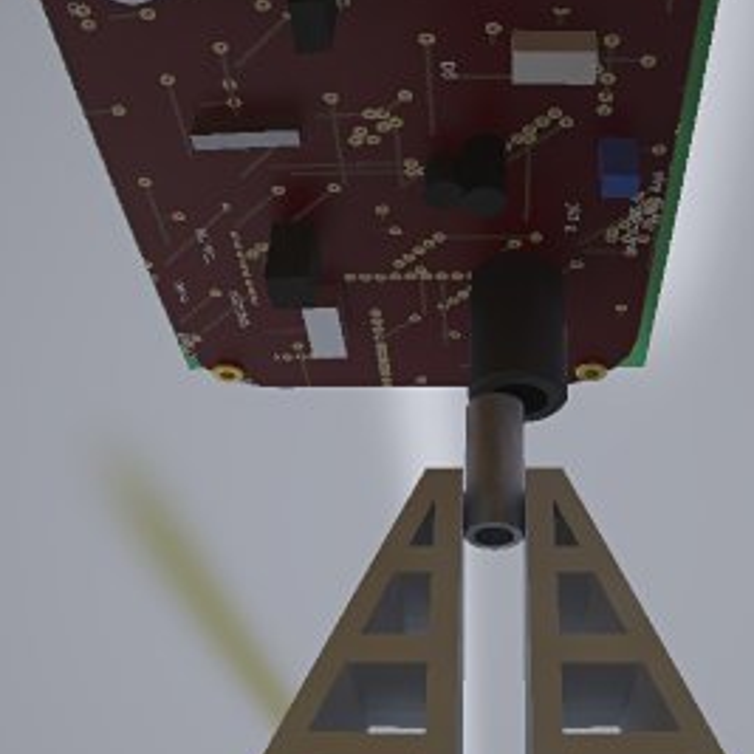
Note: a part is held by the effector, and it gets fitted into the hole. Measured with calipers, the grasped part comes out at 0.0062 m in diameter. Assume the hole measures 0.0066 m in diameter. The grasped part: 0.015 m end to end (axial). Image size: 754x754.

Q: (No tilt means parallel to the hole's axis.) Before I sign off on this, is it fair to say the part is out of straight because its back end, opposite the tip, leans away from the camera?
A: No
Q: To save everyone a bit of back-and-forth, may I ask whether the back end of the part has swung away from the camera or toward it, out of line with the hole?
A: Toward
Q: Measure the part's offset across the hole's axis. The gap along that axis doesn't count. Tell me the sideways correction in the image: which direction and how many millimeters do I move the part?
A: Right, 2.4 mm
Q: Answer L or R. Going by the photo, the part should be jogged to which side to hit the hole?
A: R
